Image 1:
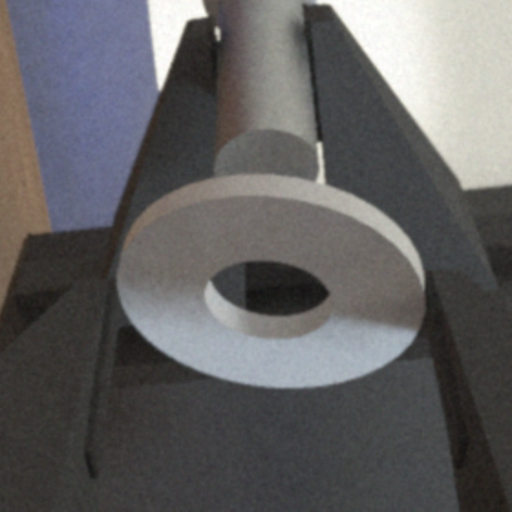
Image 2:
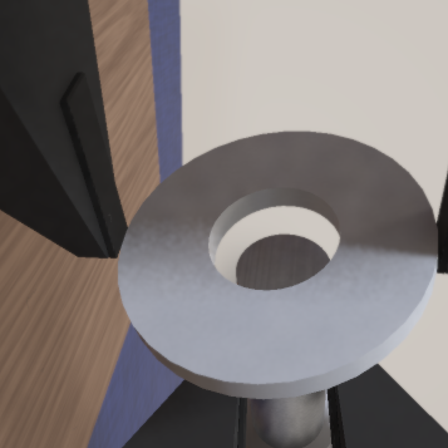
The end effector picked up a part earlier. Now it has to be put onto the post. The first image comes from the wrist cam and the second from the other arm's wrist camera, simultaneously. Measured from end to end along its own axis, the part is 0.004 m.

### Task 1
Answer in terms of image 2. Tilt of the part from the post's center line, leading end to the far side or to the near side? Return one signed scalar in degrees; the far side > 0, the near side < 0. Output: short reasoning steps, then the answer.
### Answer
Leading end at [277, 253]
10 mm back along its center line: [266, 206]
If it were straight, that would be at [276, 203]
The difference has a component of 2.1 px to the near side
At about 5.26 px/mm, that's 2.1 / 5.26 = 0.4 mm
Its back end leans asin(0.4 / 10) = 2° that way, so its leading end points to the far side
Final answer: 2

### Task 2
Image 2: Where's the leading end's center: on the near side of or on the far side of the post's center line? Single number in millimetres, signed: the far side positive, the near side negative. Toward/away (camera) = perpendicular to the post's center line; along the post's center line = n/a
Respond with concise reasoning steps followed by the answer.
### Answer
Image 2: leading end at [277, 253], post at [283, 269]
Image 1: leading end at [271, 278], post at [267, 169]
Let g be the gap along the axis, d the offset away from image 2's camera, and s the offset to the right in image 2
s ≈ -0.8 mm
In image 2 it looks 2.3 mm out along the axis: 0.64 g + 0.77 d = 2.3
In image 1 it looks 16.0 mm out along the axis: 0.68 g - 0.73 d - 0.07 s = 16.0
Solving: g = 14.1 mm, d = -8.7 mm
Final answer: -8.7

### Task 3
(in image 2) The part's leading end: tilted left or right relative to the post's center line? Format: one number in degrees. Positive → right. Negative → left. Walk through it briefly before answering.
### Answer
Leading end at [277, 253]
10 mm back along its center line: [266, 206]
If it were straight, that would be at [276, 203]
The difference has a component of 9.1 px left
At about 7.53 px/mm, that's 9.1 / 7.53 = 1.2 mm
Its back end leans asin(1.2 / 10) = 7° that way, so its leading end points right
Final answer: 7

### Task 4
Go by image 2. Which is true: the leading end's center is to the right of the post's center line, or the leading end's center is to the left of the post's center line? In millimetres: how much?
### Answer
left, 0.8 mm
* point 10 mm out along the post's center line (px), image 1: [268, 216]
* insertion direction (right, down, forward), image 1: [-0.01, -0.57, 0.82]
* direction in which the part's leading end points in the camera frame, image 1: [0.10, -0.62, 0.78]
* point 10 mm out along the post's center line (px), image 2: [282, 228]
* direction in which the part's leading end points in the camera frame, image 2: [0.15, 0.69, 0.71]
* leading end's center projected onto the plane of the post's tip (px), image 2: [280, 311]
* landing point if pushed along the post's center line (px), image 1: [268, 210]

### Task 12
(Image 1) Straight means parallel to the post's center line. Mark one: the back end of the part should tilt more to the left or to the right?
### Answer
right

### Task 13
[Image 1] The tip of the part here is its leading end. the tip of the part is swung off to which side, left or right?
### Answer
right
